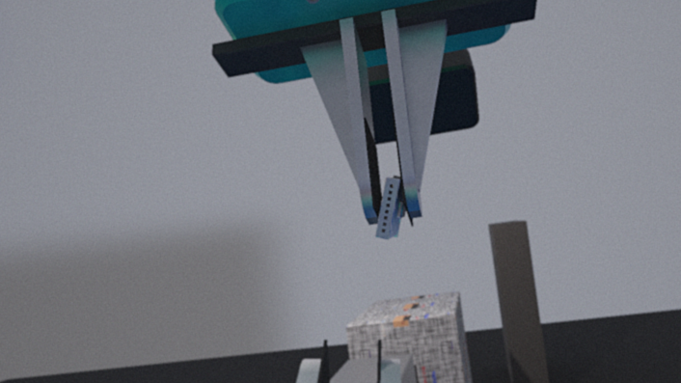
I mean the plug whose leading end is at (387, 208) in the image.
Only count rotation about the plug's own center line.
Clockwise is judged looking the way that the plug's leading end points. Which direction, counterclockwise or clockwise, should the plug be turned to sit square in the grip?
clockwise
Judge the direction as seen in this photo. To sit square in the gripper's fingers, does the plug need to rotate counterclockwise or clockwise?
counterclockwise
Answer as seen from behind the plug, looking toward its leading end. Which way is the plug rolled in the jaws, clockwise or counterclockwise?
counterclockwise
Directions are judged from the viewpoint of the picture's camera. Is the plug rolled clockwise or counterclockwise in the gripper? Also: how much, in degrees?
clockwise, 20 degrees
